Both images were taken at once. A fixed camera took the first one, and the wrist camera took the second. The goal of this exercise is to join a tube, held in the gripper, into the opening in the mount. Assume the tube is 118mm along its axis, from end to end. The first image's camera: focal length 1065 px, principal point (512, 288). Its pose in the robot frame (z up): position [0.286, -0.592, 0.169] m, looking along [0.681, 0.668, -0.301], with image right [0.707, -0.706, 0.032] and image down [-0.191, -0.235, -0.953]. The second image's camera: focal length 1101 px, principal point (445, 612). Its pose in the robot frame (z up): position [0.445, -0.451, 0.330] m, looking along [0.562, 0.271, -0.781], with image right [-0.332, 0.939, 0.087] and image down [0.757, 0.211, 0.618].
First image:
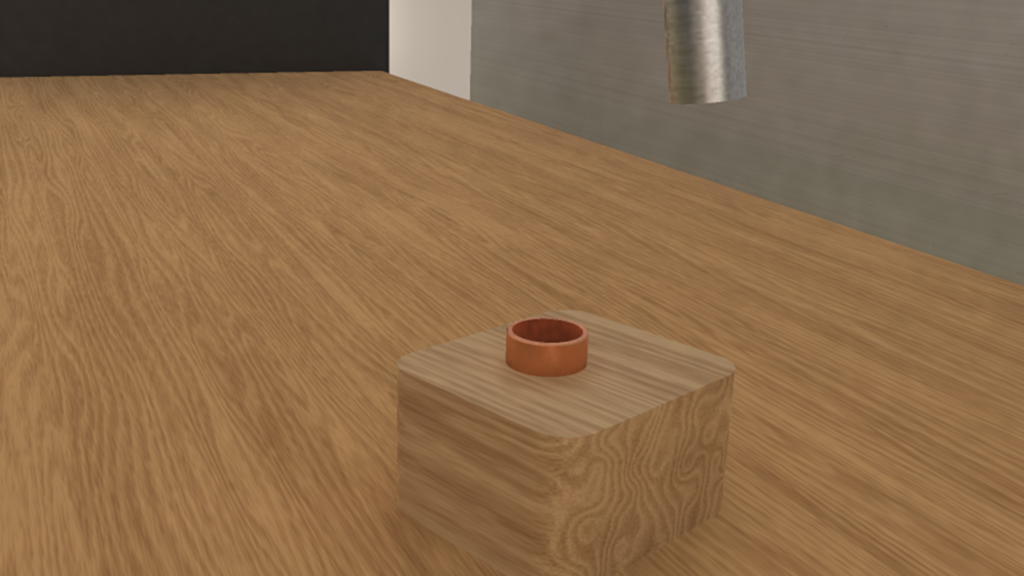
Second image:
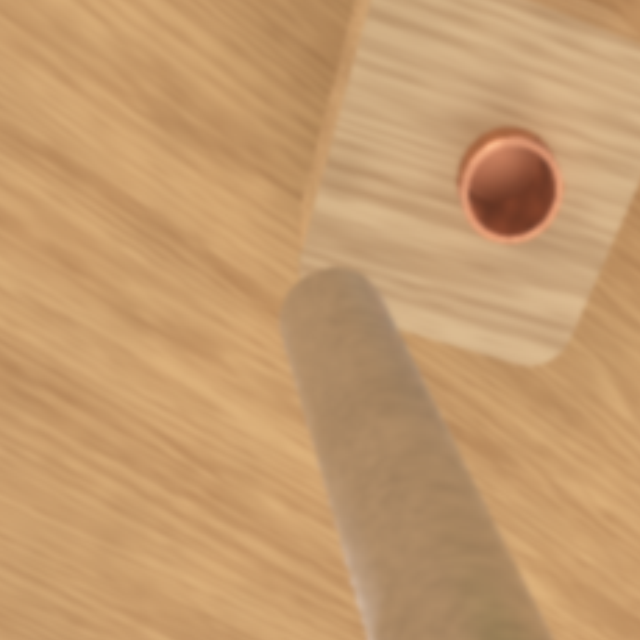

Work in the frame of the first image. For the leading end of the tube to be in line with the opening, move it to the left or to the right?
left
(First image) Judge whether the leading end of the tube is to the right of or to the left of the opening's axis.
right
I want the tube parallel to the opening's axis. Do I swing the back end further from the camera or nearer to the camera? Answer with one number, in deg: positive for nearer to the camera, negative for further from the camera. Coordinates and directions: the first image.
2
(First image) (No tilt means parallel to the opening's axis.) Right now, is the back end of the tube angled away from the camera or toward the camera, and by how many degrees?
Away from the camera, 2 degrees
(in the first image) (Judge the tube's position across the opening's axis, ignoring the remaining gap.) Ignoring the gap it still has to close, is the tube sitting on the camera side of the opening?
Yes
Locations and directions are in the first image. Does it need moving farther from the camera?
Yes.
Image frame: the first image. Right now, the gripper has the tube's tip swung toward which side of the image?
Right
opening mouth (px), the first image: (547, 330)
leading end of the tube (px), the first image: (707, 98)
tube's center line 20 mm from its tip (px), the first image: (703, 22)
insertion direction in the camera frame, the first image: [-0.03, 0.95, 0.30]
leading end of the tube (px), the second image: (333, 320)
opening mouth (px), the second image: (512, 192)
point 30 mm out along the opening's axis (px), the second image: (530, 235)
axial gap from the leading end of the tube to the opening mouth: 75 mm
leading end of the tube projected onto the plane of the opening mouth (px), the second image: (331, 193)
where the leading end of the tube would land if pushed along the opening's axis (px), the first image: (685, 357)
